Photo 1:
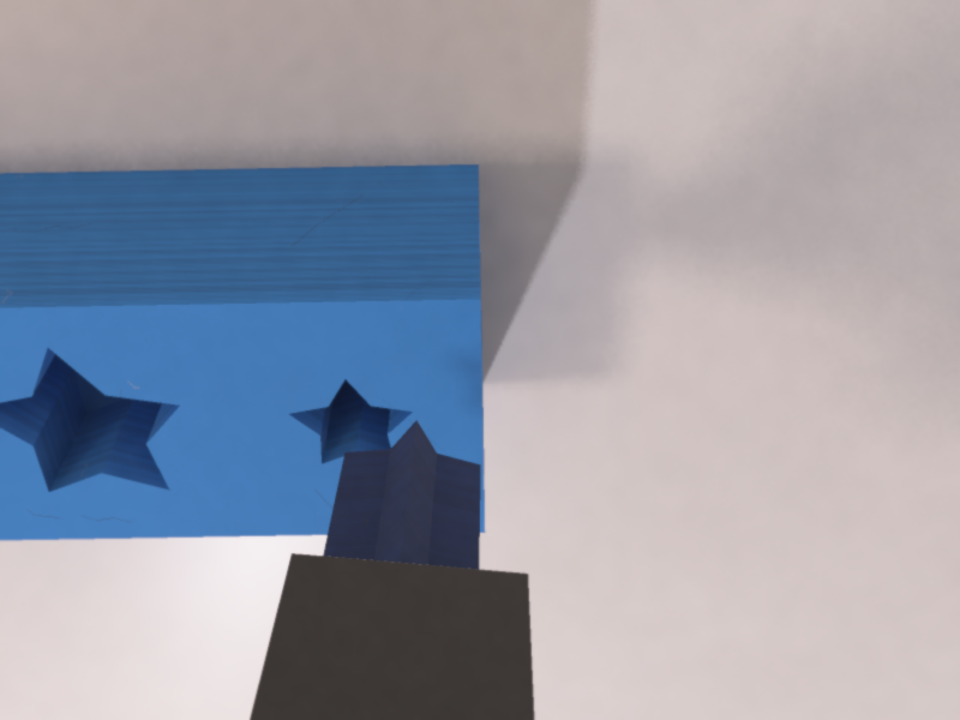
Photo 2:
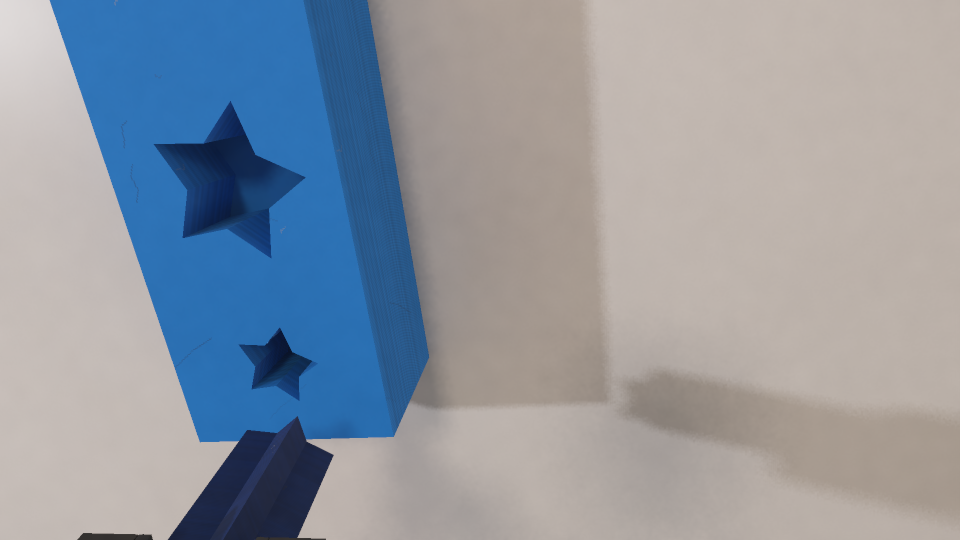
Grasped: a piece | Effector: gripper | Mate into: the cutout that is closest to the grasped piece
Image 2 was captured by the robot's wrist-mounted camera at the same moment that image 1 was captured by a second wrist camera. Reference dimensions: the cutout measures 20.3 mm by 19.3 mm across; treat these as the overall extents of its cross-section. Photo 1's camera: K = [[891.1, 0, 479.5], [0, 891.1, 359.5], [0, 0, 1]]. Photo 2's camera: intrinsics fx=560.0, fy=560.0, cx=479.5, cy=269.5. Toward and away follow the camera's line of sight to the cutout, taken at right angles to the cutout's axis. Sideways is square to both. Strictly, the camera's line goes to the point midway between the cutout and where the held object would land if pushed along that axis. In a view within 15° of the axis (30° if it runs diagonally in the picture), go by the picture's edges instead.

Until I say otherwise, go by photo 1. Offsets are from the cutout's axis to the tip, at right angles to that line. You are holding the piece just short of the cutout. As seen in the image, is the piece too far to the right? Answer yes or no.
Yes
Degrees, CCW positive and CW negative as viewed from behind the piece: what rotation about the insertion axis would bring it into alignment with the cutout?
7°
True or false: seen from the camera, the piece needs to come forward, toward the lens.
False
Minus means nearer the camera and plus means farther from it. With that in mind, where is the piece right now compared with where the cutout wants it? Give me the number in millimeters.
-10.9 mm
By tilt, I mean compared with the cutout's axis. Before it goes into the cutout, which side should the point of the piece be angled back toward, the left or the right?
It should be angled back toward the left.
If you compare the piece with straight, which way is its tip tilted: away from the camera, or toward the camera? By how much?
Away from the camera, 6 degrees
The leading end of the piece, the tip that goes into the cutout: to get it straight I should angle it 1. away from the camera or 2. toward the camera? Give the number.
2
